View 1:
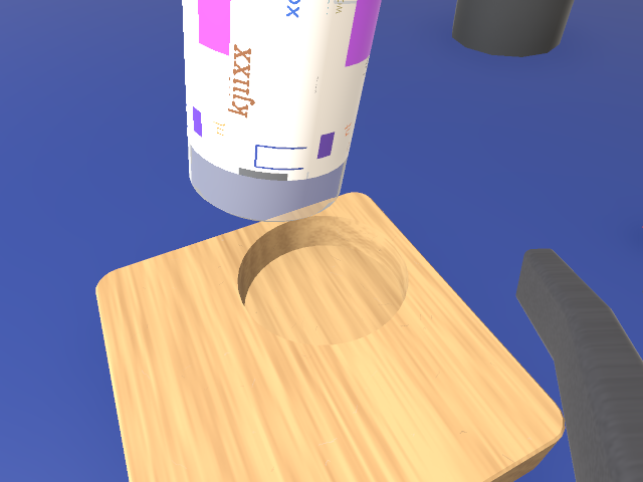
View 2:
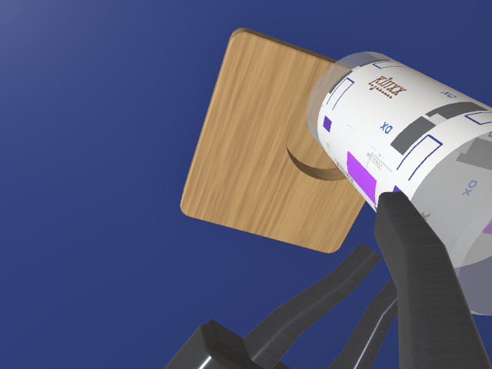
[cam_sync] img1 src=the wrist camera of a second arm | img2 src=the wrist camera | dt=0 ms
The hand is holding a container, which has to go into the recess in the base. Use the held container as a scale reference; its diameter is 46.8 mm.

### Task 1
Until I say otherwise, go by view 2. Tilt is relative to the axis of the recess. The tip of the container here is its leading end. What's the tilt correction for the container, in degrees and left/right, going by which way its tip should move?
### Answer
10° right
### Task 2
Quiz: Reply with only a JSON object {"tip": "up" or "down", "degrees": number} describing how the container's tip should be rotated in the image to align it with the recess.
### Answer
{"tip": "down", "degrees": 4}
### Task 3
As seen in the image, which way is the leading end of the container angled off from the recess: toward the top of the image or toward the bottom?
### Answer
top
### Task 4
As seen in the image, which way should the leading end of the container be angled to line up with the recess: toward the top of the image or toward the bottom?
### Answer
bottom
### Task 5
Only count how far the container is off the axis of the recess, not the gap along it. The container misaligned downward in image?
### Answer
No
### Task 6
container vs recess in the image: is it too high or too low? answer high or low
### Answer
high
